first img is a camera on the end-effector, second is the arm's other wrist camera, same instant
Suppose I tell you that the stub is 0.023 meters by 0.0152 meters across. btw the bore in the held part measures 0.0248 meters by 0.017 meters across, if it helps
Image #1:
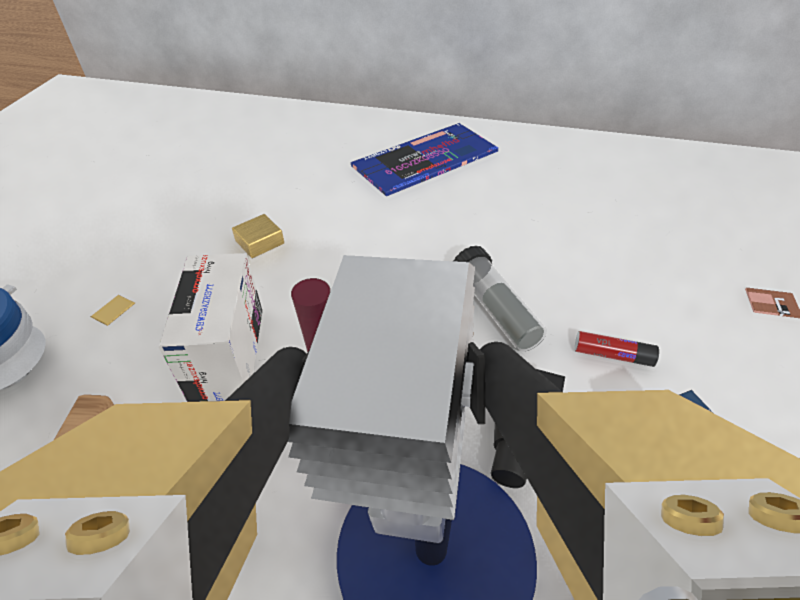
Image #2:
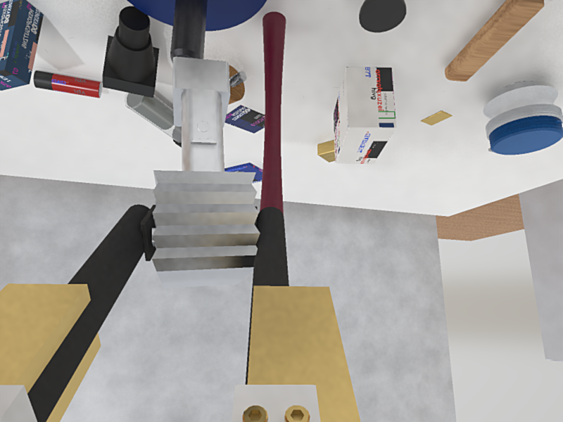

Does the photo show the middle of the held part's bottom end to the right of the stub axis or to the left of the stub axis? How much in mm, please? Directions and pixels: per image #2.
7 mm right
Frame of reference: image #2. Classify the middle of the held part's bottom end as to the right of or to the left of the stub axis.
Right
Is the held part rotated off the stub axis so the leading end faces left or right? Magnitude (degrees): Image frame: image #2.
4 deg left
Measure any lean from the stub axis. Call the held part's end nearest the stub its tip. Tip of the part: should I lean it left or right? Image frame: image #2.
Right.
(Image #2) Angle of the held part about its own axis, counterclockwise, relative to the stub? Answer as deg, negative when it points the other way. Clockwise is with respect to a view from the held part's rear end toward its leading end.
-12
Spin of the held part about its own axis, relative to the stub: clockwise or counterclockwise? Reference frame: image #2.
Clockwise
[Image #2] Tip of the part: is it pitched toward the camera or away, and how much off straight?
Away, 3°
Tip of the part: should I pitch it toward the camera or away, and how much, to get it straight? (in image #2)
Toward, 3°
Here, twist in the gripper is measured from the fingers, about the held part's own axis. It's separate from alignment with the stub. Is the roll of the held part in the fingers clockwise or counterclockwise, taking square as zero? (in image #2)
Clockwise
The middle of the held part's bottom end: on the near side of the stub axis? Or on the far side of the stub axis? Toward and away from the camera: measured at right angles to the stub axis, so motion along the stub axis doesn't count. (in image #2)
Near side
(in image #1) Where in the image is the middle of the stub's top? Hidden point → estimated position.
(435, 489)
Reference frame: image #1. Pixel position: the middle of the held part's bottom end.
(414, 493)
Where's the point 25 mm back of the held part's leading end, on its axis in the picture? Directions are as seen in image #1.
(409, 464)
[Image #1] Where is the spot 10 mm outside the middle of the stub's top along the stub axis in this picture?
(436, 477)
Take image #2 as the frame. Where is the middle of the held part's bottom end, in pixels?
(199, 80)
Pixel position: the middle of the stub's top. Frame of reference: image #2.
(186, 66)
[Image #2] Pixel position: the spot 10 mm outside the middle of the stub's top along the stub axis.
(185, 83)
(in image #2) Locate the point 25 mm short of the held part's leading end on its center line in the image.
(200, 125)
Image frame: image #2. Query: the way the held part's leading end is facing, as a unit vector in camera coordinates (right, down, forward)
[-0.08, -0.95, 0.29]
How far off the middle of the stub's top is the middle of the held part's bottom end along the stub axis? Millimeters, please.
14 mm
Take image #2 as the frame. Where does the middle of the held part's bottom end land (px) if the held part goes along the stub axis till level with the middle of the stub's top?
(201, 57)
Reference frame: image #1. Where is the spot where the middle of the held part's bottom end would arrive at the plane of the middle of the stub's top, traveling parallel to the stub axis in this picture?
(414, 508)
